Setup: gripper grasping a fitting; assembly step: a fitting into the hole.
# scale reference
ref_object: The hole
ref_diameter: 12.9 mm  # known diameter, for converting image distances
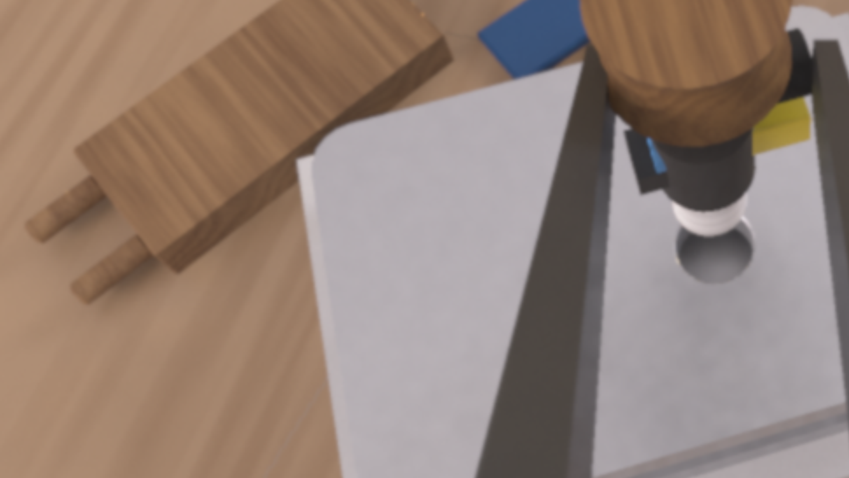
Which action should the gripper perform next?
It's lined up and straight, so guide it straight in.
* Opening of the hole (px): [714, 244]
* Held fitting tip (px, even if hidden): [709, 202]
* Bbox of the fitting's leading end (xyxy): [675, 170, 744, 234]
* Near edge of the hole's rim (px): [718, 281]
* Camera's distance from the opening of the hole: 21.8 cm
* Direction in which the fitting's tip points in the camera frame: [0.03, 0.47, 0.88]
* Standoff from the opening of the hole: 16.8 mm
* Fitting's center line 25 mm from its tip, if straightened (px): [701, 129]
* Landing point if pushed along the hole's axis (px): [714, 242]
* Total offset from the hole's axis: 0.4 mm
